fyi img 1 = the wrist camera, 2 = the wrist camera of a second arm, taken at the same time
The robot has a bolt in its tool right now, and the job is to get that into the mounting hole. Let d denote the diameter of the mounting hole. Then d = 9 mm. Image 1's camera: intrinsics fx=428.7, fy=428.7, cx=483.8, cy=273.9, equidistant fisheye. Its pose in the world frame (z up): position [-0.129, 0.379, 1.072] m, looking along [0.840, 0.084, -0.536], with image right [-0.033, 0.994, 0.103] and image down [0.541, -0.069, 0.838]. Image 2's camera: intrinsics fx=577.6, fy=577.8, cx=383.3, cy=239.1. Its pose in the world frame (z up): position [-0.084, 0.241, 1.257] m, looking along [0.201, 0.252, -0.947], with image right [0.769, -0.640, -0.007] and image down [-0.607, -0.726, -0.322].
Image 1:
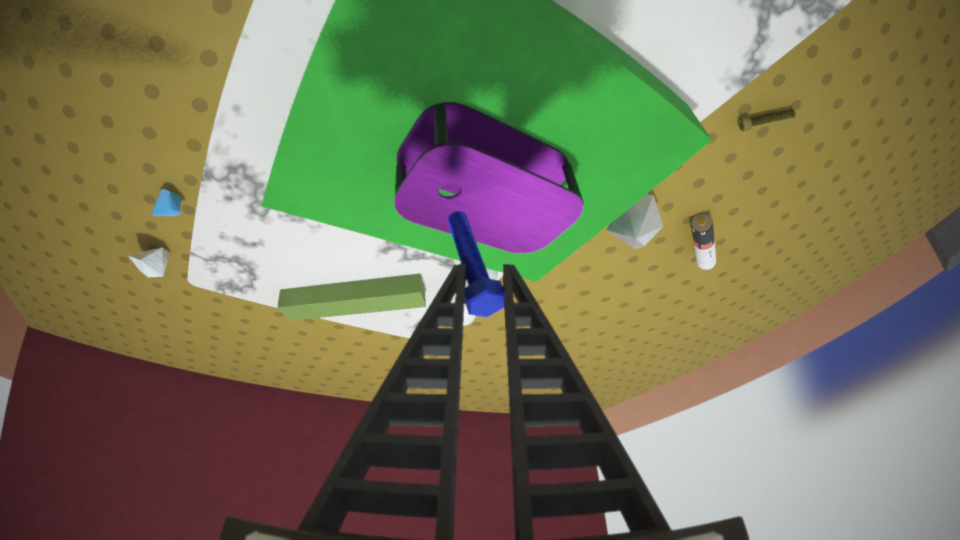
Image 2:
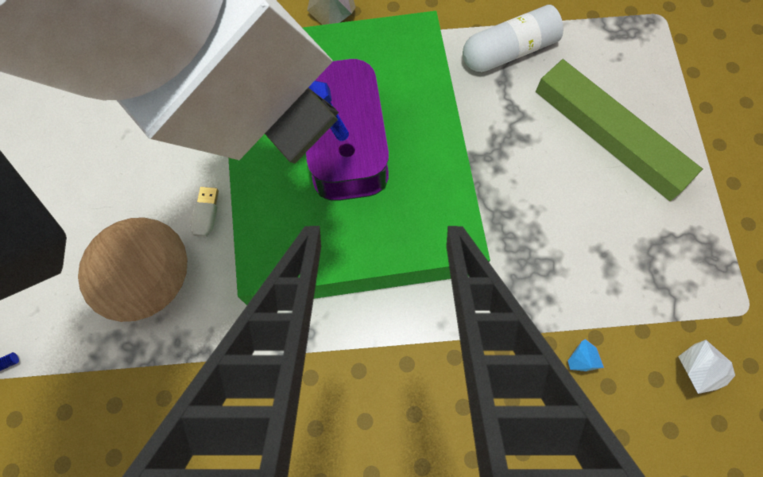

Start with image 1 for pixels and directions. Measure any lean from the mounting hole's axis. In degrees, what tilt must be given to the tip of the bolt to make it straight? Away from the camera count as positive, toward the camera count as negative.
-10°
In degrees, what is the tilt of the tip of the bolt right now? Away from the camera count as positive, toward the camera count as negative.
+10°
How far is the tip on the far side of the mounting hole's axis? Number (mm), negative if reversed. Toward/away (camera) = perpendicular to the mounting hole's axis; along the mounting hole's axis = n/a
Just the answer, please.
-0.1
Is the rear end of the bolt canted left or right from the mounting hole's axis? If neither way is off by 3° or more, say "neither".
right
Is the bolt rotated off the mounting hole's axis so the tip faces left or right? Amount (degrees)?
9° left
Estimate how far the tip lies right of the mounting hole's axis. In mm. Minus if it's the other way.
2.2
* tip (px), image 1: (456, 218)
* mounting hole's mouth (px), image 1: (449, 192)
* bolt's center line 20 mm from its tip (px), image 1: (468, 252)
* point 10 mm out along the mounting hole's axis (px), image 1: (450, 209)
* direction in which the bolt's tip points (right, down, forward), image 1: [-0.26, -0.71, 0.65]
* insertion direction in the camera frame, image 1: [-0.10, -0.84, 0.54]
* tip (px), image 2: (342, 135)
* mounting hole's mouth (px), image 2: (346, 149)
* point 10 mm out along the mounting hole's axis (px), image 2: (345, 141)
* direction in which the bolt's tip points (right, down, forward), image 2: [0.24, 0.32, 0.92]
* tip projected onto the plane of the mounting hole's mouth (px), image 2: (344, 147)
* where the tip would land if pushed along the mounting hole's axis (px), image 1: (454, 191)
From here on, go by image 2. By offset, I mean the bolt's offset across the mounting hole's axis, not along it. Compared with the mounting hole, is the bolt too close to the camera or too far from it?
Too far
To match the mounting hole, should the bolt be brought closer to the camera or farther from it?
Closer
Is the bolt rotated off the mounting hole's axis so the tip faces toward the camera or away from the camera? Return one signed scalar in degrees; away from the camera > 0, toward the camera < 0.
-3
